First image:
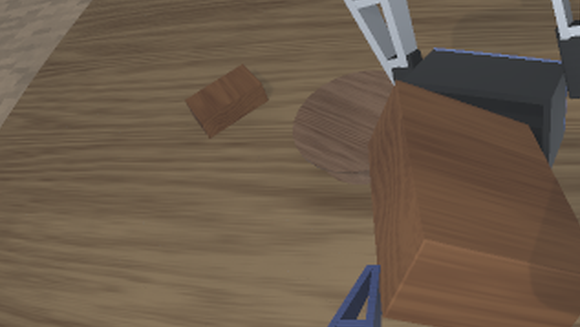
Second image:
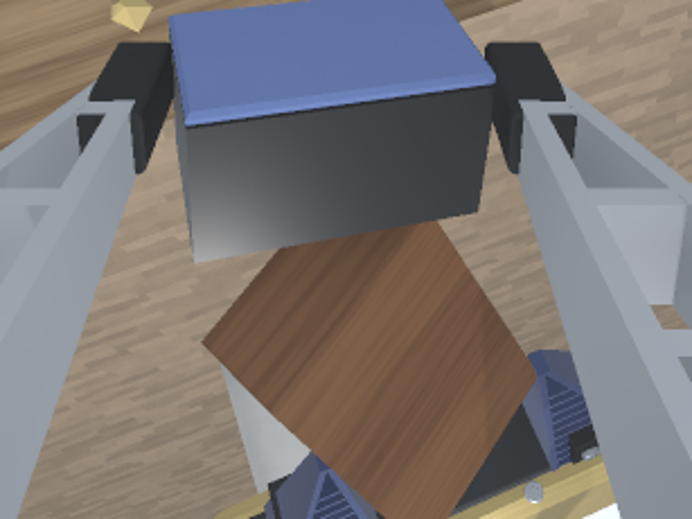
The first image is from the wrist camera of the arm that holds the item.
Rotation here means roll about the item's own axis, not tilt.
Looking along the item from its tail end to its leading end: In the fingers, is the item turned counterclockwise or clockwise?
Clockwise
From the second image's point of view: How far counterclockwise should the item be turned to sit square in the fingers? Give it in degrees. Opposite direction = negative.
-28
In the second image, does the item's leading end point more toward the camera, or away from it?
Toward
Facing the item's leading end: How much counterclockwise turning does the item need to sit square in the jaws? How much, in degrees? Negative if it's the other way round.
-28
